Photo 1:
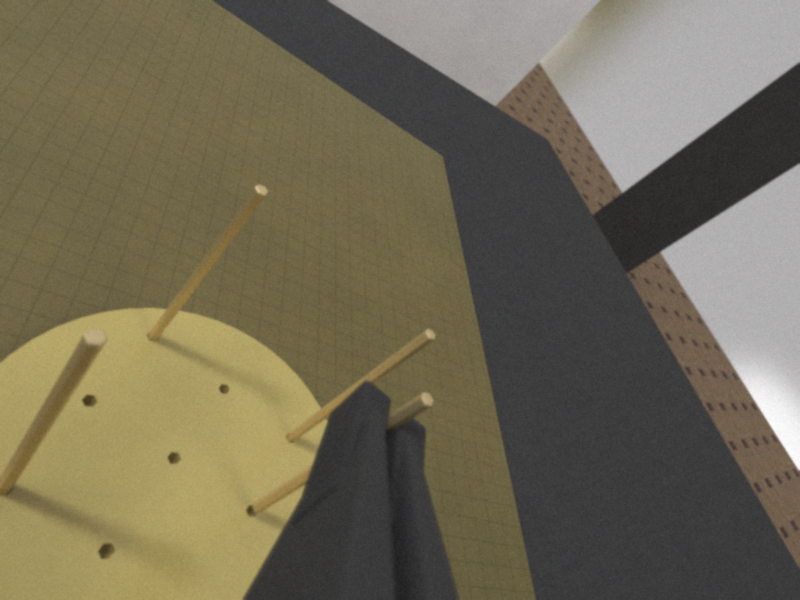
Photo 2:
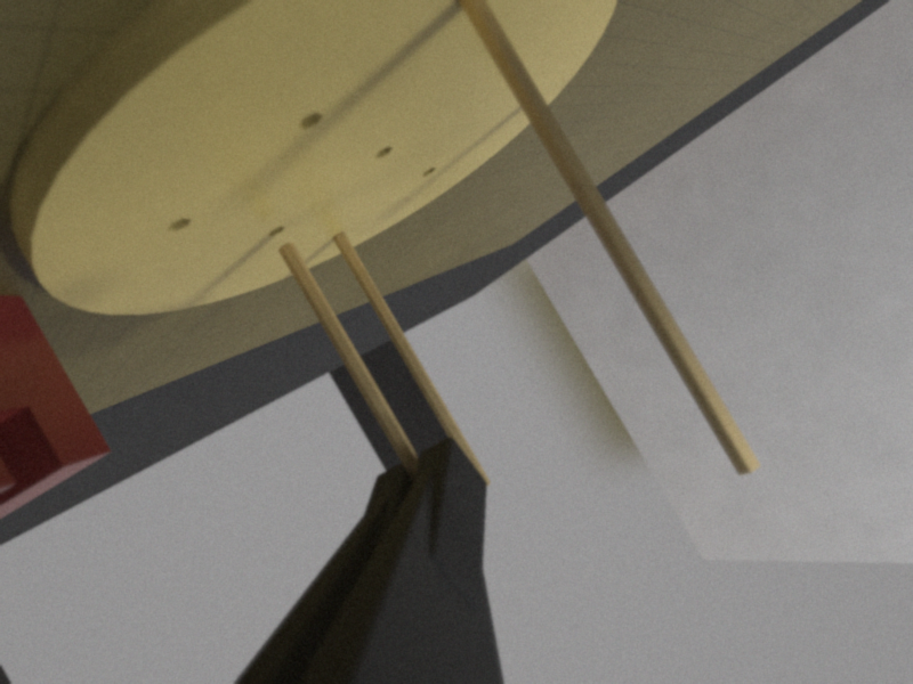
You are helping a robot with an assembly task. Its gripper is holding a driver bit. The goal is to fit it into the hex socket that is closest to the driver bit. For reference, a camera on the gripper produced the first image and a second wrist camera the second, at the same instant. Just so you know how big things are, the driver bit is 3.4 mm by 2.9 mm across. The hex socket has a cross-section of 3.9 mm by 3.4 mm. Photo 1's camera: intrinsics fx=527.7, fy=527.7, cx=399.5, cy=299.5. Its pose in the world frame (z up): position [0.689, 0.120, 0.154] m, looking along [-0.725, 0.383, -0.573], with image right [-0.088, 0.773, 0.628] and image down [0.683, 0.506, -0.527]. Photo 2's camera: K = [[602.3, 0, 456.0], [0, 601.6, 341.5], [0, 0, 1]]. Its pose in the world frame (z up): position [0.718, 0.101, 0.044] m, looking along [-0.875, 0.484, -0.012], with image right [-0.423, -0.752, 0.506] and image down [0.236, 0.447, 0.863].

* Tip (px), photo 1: (257, 507)
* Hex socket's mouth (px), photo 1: (252, 511)
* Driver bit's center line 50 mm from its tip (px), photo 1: (358, 443)
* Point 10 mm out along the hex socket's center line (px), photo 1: (268, 500)
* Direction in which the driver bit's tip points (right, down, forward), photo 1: [-0.63, 0.53, 0.57]
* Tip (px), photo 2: (285, 246)
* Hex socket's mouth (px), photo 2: (276, 231)
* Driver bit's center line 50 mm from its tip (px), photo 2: (411, 461)
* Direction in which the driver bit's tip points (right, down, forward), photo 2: [-0.51, -0.86, 0.01]
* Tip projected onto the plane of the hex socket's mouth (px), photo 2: (276, 230)
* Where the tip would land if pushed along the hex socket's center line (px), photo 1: (251, 511)
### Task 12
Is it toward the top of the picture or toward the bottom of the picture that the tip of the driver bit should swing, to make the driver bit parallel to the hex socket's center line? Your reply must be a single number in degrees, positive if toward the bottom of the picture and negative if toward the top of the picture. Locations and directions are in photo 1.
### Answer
0
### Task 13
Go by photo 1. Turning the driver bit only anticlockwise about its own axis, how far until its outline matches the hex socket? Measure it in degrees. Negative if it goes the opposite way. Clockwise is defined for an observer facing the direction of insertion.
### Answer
2
